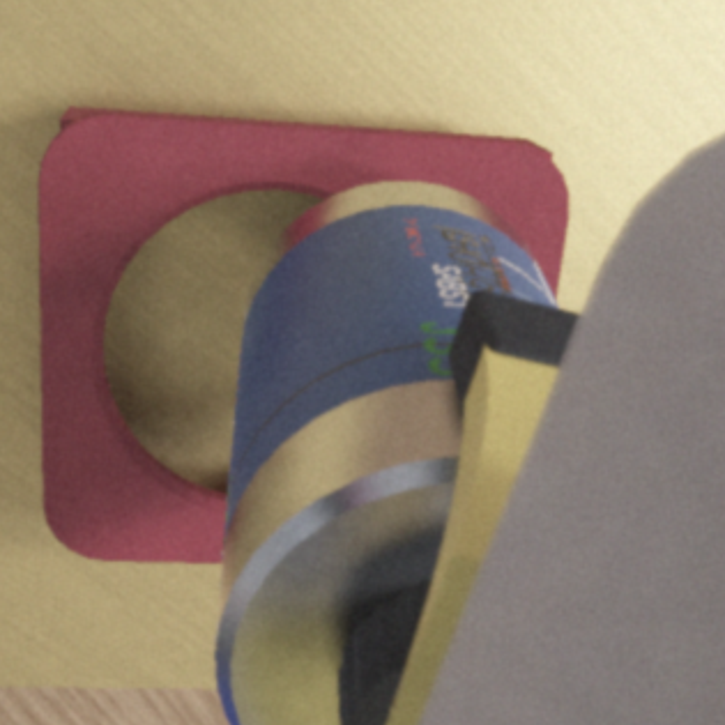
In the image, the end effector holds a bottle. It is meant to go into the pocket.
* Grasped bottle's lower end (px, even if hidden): (395, 326)
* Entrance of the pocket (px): (270, 359)
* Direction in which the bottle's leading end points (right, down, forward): [-0.03, -0.51, 0.86]
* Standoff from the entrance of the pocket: 15.1 mm
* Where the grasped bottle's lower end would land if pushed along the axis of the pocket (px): (383, 305)
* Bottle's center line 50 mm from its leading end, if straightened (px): (446, 421)

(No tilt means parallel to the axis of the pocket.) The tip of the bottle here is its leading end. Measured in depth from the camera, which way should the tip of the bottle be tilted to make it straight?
Away from the camera

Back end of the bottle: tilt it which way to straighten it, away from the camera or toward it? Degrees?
Toward the camera, 5.6°

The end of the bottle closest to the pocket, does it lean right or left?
It leans right.

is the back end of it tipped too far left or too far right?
left

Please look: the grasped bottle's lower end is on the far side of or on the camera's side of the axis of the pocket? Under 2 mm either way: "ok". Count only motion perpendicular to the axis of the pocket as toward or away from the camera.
Camera's side

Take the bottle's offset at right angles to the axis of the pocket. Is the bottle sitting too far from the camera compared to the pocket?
No
